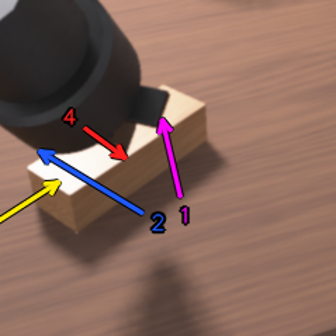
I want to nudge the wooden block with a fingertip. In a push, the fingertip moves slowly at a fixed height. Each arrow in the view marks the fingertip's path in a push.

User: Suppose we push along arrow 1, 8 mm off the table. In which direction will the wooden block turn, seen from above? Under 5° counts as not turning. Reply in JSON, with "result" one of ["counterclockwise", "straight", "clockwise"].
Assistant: {"result": "counterclockwise"}
